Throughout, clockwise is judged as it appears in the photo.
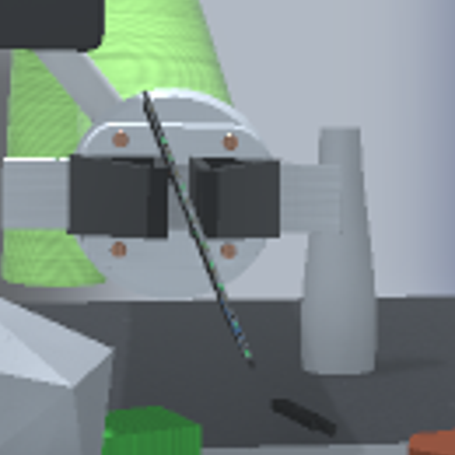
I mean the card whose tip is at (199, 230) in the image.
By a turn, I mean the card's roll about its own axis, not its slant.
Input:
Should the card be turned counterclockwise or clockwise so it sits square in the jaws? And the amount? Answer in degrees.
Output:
Clockwise, 22°
